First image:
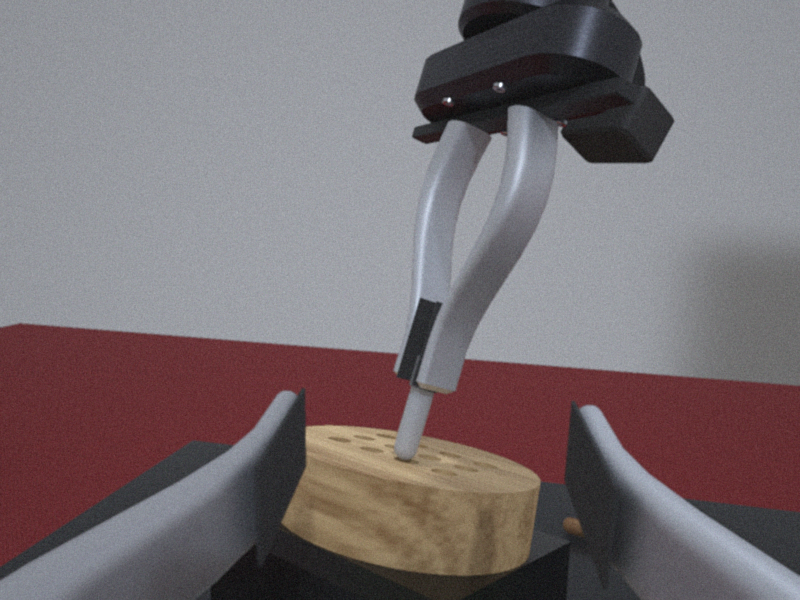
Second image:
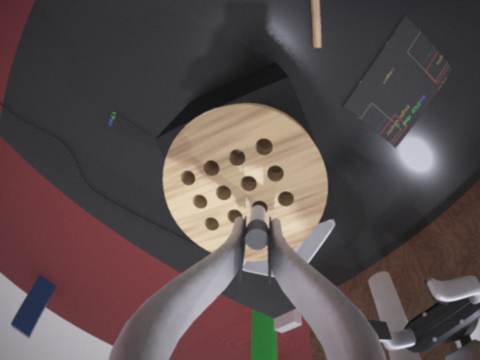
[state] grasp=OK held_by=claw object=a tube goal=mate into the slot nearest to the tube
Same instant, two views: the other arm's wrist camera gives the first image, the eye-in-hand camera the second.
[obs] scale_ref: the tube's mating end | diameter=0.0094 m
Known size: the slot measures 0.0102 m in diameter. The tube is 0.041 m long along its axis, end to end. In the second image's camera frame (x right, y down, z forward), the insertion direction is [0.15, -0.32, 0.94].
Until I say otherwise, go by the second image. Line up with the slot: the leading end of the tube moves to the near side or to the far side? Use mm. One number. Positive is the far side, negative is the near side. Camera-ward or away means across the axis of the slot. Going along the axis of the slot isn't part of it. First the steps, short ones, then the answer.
The second image: tip at x=258, y=210, slot at x=259, y=208
The first image: tip at x=402, y=459, slot at x=406, y=460
Let g be the gap along the axis, d the offset away from the second image's camera, and s the offset to the right in the second image
s ≈ -0.7 mm
In the second image it looks 1.5 mm out along the axis: 0.44 g + 0.9 d = 1.5
In the first image it looks 0.3 mm out along the axis: 0.98 g - 0.08 d - 0.18 s = 0.3
Solving: g = 0.3 mm, d = 1.5 mm
=> -1.5
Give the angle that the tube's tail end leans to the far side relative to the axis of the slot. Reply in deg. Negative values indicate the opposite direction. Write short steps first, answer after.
If it were straight, the tube would be seen about 26° from end-on
It's seen about 20° from end-on
Its tail end leans 26 - 20 = 6° to the near side, so its tip points to the far side
=> -6
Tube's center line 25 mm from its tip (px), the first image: x=420, y=398
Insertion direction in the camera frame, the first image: [-0.17, 0.98, -0.05]
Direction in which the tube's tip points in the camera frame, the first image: [-0.29, 0.96, -0.03]
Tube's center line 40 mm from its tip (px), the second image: x=256, y=238
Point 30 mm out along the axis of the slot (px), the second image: x=254, y=232
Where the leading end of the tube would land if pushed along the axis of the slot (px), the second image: x=258, y=209
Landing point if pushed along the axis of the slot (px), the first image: x=402, y=459
